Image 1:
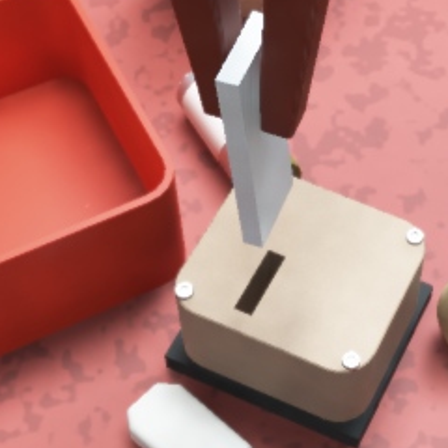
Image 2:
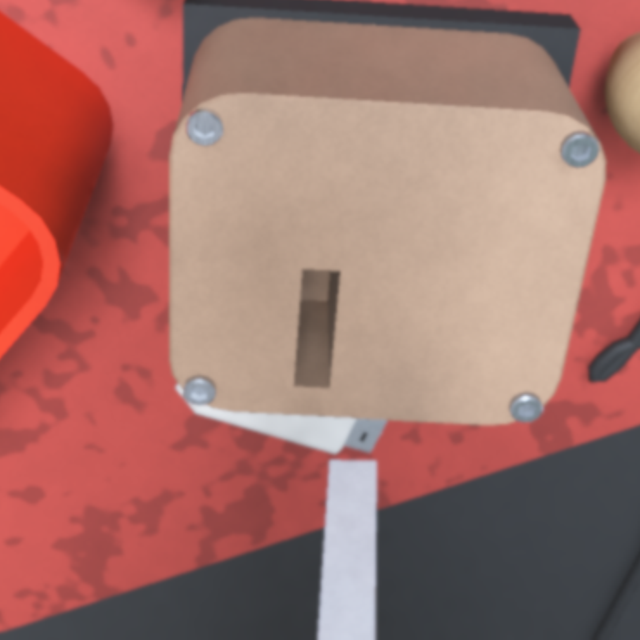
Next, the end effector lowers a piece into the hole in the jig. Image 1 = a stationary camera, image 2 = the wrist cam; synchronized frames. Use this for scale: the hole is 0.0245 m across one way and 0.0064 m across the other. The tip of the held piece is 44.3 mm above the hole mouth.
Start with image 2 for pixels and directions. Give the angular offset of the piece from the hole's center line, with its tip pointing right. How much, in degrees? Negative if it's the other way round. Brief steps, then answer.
Tip at [353, 527]
10 mm back along its center line: [351, 585]
If it were straight, that would be at [356, 585]
The difference has a component of 4.9 px left
At about 7.83 px/mm, that's 4.9 / 7.83 = 0.6 mm
Its rear end leans asin(0.6 / 10) = 3° that way, so its tip points right
Answer: 3
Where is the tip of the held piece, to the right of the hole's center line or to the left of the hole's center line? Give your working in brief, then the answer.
Tip at [353, 527], hole at [316, 330]
Gap along the axis ≈ 44.3 mm
Pushed straight in, it lands at [344, 338]
Its miss has a component of 27.4 px right
Scale that way ≈ 5.82 px/mm
Offset = 27.4 / 5.82 = 4.7 mm
Answer: right
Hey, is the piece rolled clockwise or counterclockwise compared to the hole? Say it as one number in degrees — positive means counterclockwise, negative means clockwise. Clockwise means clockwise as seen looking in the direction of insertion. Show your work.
Across its tip, its midline runs from [331, 527] to [375, 528]
Matched to the hole, that would run from [331, 525] to [375, 529]
So it's rolled about 5° counterclockwise
Answer: 5
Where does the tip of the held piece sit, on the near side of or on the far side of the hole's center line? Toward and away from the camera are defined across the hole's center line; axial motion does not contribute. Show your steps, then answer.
Image 2: tip at [353, 527], hole at [316, 330]
Image 1: tip at [268, 213], hole at [260, 282]
Let g be the gap along the axis, d the offset away from image 2's camera, and s the offset to the right in image 2
s ≈ 4.7 mm
In image 2 it looks 26.7 mm out along the axis: 0.57 g + 0.82 d - 0.02 s = 26.7
In image 1 it looks 19.8 mm out along the axis: 0.52 g - 0.78 d - 0.35 s = 19.8
Solving: g = 44.2 mm, d = 2.0 mm
Answer: far side
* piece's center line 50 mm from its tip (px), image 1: [253, 101]
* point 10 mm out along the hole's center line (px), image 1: [259, 265]
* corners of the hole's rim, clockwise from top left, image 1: [268, 249], [286, 256], [251, 315], [233, 308]
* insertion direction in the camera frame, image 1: [-0.07, 0.57, 0.82]
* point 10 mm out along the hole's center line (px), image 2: [316, 365]
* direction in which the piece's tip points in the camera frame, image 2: [0.06, -0.48, 0.87]
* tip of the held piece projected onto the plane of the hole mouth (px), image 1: [271, 290]
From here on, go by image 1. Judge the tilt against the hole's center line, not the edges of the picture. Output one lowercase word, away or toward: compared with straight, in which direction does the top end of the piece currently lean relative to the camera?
away
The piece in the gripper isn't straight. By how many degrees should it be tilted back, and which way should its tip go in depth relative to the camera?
2°, tip away from the camera
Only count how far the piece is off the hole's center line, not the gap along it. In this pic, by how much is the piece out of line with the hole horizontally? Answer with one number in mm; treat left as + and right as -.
-3.6 mm
